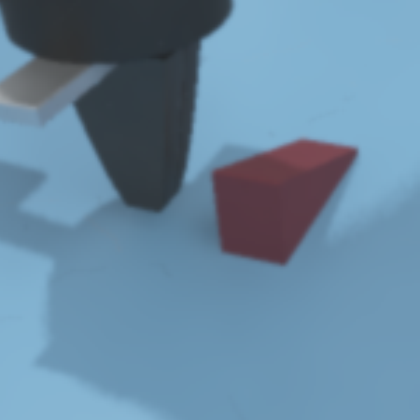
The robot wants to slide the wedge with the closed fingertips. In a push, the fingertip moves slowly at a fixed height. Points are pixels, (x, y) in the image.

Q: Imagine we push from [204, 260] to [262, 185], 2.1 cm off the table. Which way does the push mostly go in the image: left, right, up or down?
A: up

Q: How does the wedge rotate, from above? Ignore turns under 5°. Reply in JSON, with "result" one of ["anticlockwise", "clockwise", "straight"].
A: {"result": "straight"}
